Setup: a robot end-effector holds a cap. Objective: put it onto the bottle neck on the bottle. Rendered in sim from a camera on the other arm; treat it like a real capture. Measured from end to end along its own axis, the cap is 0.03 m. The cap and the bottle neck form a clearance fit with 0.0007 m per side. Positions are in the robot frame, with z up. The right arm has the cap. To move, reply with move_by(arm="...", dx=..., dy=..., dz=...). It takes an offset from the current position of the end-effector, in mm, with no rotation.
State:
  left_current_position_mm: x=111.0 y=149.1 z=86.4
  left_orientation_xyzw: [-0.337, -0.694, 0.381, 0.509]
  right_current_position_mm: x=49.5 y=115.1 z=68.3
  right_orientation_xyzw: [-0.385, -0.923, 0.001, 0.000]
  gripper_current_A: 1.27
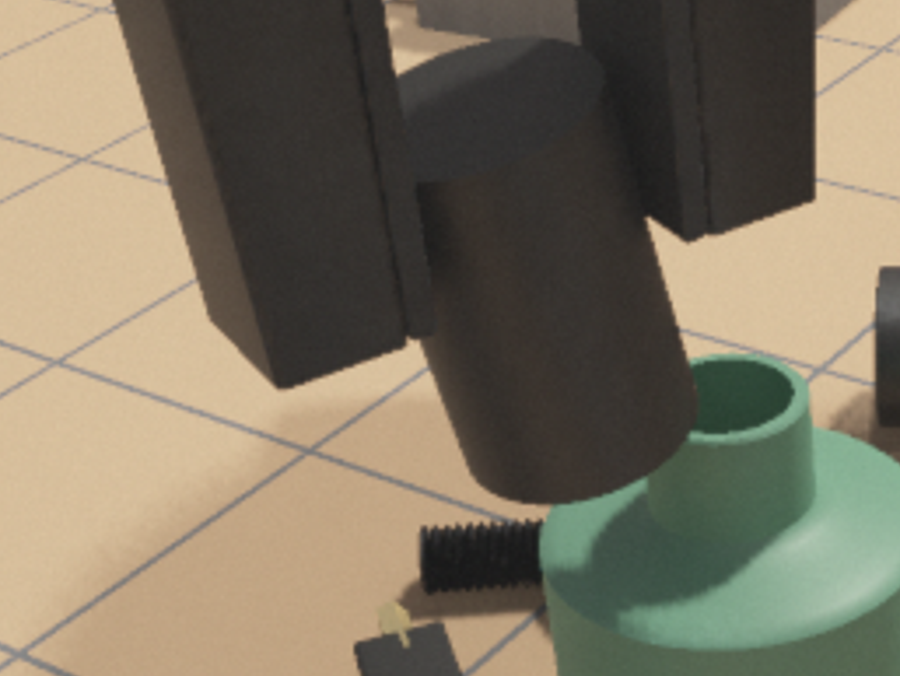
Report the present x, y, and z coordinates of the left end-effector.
x=111.0 y=149.1 z=86.4
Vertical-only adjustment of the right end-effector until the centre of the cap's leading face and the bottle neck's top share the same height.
move_by(arm="right", dx=0.0, dy=0.0, dz=-1.8)
